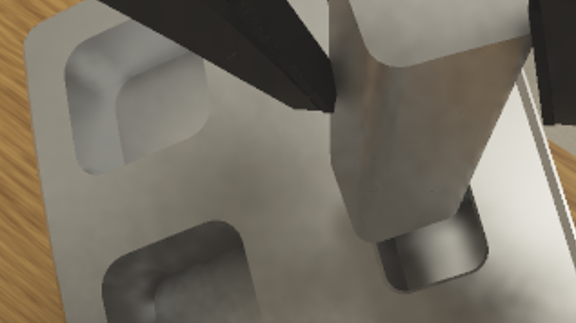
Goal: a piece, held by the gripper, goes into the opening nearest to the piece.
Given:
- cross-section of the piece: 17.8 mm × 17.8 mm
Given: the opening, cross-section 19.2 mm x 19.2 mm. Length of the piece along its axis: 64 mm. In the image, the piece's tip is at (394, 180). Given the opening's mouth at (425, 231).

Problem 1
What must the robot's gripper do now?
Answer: Swing the piece's tail end 14.9° left and 3.9° down in the image, pivoting on its tip. Roll it 4.2° clockwise, as seen from its tail end. Move the piece 1.2 mm right and 3.9 mm down in the image. Then slide it straight in.

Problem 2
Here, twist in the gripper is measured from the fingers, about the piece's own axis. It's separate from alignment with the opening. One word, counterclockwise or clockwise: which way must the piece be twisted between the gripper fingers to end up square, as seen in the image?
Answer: clockwise

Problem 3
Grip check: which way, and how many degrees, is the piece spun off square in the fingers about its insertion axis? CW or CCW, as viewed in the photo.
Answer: CCW 27.5°

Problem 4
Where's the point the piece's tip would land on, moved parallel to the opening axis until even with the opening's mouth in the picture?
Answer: (419, 210)

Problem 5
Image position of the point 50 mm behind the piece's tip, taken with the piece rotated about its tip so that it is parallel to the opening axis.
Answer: (302, 65)
